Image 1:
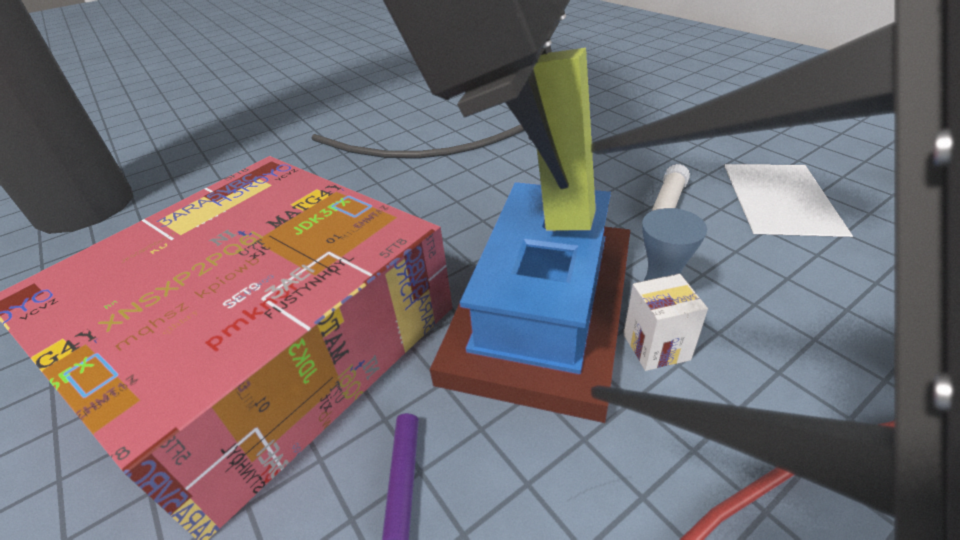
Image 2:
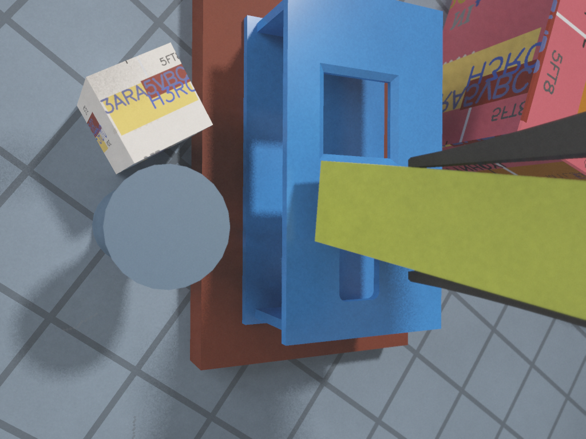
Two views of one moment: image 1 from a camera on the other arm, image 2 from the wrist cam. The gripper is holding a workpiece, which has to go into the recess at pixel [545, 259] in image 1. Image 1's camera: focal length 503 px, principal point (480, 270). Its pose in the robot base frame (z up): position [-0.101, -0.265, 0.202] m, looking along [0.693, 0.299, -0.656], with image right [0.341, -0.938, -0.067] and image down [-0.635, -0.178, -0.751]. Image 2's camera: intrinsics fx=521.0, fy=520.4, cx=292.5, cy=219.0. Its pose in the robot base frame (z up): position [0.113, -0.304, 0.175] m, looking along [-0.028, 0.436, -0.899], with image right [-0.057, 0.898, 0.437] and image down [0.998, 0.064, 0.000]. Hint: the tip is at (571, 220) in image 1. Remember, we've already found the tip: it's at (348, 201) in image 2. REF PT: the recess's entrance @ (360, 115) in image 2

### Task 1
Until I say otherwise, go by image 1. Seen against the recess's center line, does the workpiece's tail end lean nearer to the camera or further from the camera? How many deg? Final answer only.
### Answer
9° further

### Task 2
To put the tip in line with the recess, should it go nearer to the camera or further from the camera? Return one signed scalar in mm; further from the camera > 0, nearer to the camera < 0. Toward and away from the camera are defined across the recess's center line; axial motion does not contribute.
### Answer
-24.0

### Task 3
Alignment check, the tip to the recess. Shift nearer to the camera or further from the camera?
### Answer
Nearer

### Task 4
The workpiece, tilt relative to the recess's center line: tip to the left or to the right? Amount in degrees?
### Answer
7° right

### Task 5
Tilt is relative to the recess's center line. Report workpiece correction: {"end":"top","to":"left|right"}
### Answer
{"end":"top","to":"right"}

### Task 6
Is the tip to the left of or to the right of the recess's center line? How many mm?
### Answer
11.5 mm right

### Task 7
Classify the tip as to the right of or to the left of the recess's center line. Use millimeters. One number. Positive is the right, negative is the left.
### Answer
11.5

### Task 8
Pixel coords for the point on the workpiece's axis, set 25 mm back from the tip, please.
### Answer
(567, 172)

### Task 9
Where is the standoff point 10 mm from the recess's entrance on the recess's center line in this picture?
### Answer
(545, 243)

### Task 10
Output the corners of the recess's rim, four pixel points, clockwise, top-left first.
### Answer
(526, 241), (574, 247), (566, 279), (515, 272)

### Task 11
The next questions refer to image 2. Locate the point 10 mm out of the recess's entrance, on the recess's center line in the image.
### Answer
(380, 109)

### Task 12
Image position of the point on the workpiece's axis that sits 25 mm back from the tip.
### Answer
(417, 213)

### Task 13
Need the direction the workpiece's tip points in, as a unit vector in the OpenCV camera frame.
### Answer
[-0.56, -0.14, 0.81]

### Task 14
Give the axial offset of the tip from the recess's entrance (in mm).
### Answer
6.1

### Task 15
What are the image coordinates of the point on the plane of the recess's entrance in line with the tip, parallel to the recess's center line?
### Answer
(337, 202)

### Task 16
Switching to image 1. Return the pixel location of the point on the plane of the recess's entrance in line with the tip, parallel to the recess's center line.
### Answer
(570, 230)
